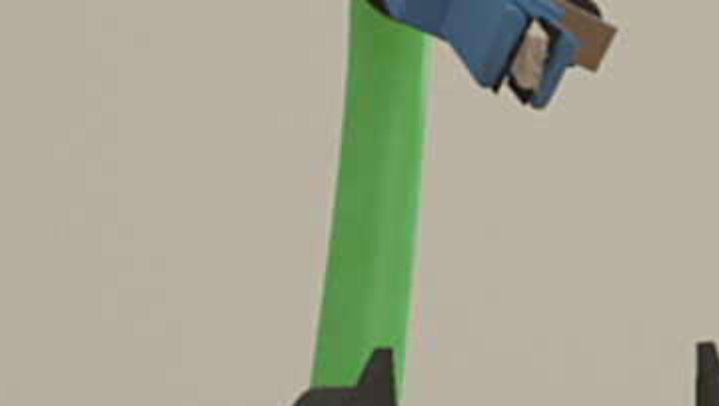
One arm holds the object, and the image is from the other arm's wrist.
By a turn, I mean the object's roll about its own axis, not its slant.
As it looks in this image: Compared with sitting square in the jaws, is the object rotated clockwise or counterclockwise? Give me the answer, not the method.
Counterclockwise
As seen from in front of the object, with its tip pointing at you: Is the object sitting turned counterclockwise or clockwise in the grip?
Counterclockwise
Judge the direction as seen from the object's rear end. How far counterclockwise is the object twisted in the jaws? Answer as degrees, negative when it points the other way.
-17
